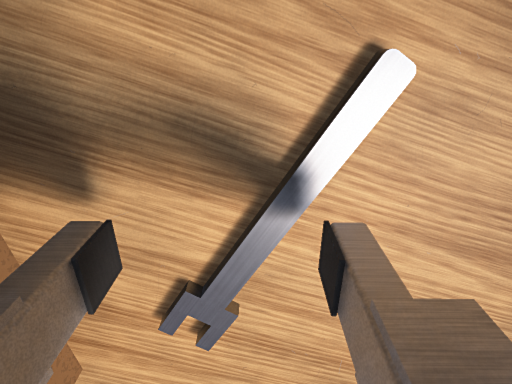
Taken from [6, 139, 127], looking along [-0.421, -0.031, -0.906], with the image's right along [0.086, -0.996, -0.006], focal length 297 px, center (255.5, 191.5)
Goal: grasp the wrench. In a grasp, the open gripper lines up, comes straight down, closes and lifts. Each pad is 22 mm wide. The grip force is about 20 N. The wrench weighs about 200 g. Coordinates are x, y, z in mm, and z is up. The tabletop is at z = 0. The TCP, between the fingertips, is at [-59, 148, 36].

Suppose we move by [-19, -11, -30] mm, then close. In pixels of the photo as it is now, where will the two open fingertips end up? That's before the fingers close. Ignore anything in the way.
[171, 242] and [324, 243]

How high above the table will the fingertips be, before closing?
6 mm

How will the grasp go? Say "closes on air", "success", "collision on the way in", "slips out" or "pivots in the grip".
success

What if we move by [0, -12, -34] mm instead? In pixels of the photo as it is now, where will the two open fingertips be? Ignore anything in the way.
[174, 204] and [332, 205]

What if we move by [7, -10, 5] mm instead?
[138, 237] and [355, 238]
